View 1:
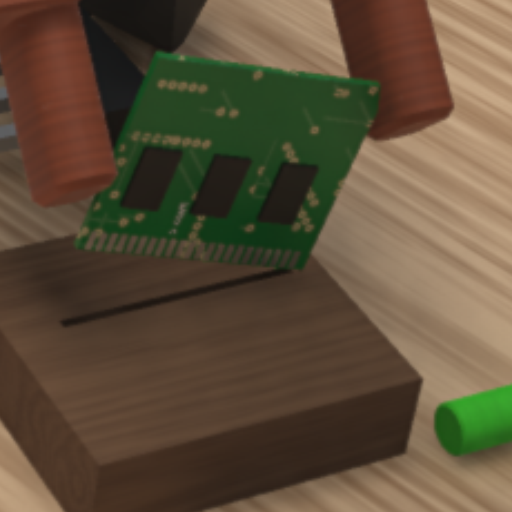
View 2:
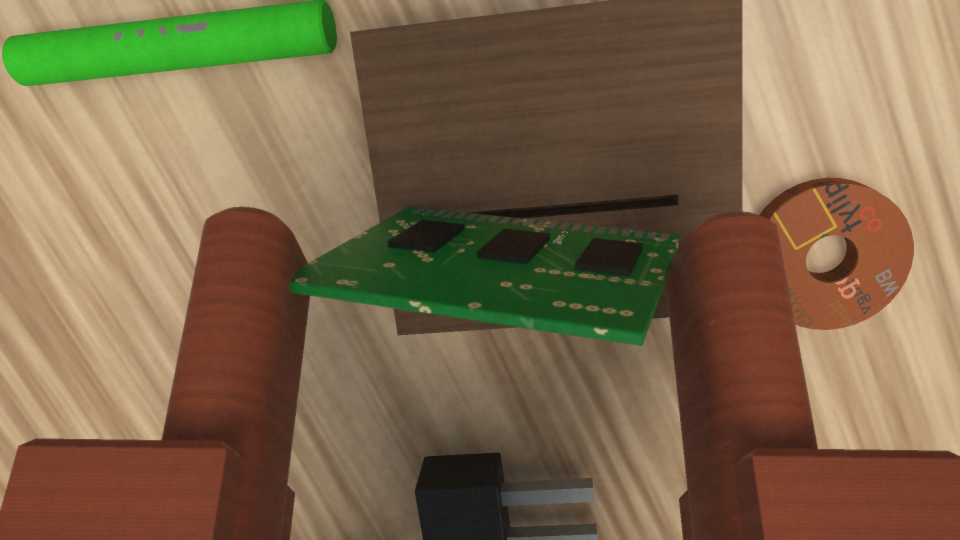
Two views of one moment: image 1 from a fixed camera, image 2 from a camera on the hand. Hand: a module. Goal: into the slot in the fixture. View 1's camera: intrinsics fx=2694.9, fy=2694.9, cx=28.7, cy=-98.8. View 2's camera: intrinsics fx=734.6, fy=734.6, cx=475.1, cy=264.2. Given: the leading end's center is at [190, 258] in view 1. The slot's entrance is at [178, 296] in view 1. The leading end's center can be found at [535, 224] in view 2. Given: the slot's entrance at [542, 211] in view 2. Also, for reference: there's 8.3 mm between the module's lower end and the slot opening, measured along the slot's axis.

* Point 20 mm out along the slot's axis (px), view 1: [194, 205]
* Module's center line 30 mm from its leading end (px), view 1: [254, 116]
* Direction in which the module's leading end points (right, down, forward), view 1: [-0.34, 0.86, 0.38]
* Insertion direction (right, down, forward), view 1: [-0.11, 0.86, 0.50]
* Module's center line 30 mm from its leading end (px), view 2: [472, 283]
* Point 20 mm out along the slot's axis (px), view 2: [541, 244]
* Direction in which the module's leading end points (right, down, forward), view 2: [0.35, -0.31, 0.88]
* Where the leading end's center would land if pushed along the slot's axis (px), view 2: [536, 211]
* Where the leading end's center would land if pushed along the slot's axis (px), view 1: [183, 294]

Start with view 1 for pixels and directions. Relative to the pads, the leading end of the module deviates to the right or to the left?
Left

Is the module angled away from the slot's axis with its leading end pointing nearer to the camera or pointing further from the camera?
Nearer

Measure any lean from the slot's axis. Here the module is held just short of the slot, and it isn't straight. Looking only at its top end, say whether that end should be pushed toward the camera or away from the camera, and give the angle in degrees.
Toward the camera, 8°

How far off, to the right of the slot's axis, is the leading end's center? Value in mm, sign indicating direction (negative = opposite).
1

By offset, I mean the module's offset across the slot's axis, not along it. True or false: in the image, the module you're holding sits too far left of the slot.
False

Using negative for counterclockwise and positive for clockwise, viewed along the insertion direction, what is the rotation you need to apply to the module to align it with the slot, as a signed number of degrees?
-7°

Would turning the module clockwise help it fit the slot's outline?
No.

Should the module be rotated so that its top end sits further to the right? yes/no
no

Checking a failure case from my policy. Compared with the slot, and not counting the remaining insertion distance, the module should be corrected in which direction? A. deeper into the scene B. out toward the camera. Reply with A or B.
B

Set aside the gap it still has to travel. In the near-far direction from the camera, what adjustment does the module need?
Move it nearer the camera.

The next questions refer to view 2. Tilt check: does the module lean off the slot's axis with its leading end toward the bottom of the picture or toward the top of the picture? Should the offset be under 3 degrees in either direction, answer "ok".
ok
